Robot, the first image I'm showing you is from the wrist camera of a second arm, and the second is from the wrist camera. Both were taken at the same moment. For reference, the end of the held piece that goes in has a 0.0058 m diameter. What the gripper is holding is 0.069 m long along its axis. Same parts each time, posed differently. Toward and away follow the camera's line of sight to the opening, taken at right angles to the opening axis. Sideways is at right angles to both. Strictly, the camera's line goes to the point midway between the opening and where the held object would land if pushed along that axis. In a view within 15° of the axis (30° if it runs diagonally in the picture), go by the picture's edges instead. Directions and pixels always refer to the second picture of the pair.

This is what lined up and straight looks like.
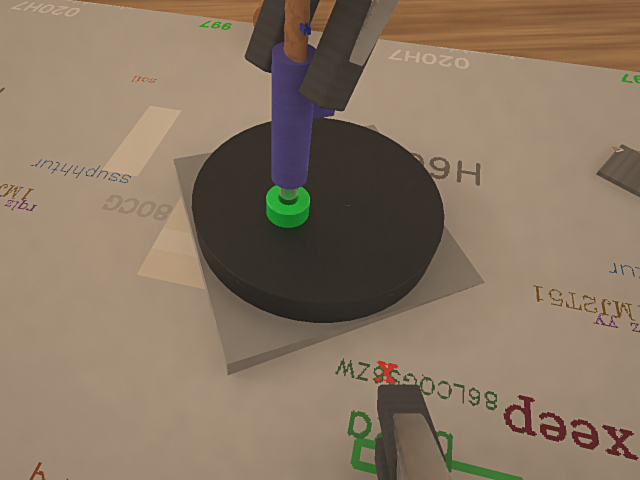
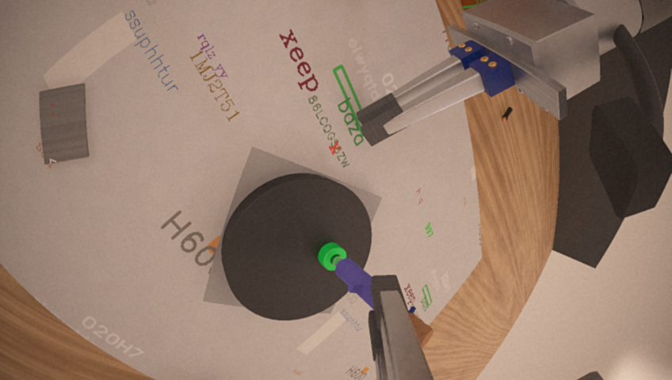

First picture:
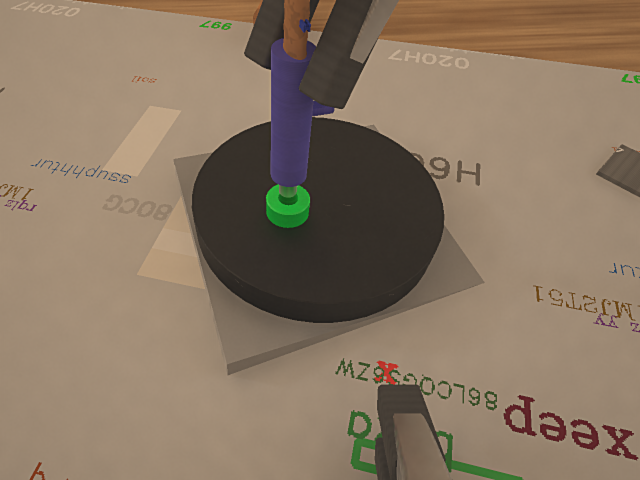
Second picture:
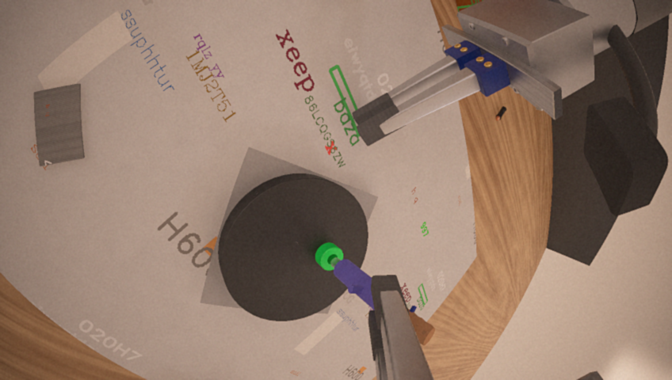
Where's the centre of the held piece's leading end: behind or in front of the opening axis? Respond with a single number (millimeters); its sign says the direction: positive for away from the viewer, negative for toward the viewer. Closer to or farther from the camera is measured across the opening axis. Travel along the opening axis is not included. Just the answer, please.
+0.3
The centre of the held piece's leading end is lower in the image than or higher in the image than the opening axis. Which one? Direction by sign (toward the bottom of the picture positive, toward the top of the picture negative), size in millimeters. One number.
+0.2
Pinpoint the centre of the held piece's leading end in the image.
(335, 262)
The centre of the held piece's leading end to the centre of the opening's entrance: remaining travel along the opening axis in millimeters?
2.8 mm

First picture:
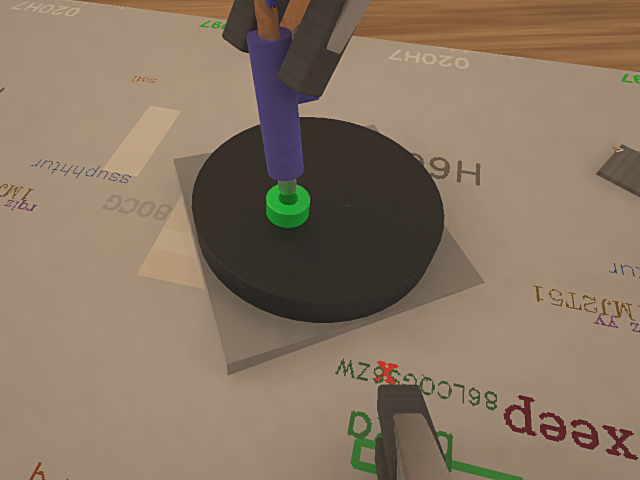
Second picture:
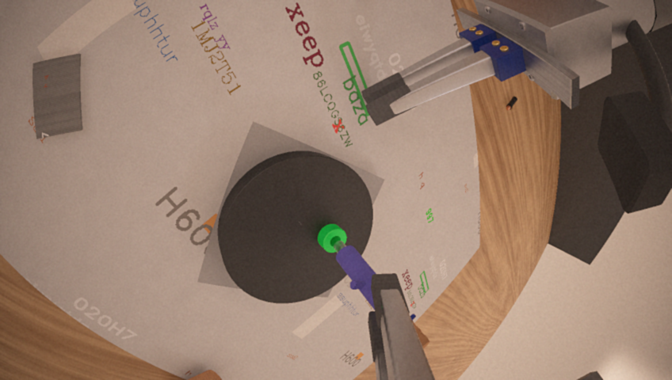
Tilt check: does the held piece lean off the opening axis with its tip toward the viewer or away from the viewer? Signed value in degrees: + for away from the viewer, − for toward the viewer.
-8
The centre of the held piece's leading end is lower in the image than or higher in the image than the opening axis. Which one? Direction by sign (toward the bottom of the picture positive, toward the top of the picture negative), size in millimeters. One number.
+0.3
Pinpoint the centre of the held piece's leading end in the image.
(338, 244)
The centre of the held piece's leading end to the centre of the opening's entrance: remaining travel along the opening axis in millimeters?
3.3 mm

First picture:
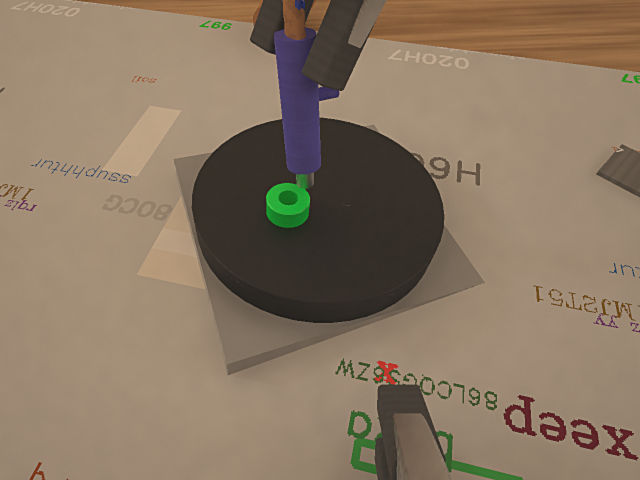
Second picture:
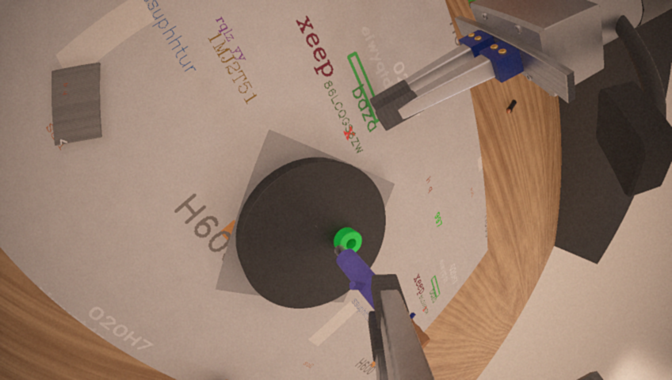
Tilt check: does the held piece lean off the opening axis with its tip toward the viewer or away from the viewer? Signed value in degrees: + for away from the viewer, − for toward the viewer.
-7
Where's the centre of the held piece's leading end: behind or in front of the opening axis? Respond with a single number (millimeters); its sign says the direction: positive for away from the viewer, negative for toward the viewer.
-5.5
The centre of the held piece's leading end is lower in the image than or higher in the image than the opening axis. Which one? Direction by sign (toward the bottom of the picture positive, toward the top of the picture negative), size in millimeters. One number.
+6.4
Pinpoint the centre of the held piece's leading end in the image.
(338, 248)
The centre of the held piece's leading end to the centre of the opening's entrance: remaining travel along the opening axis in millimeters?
0.7 mm
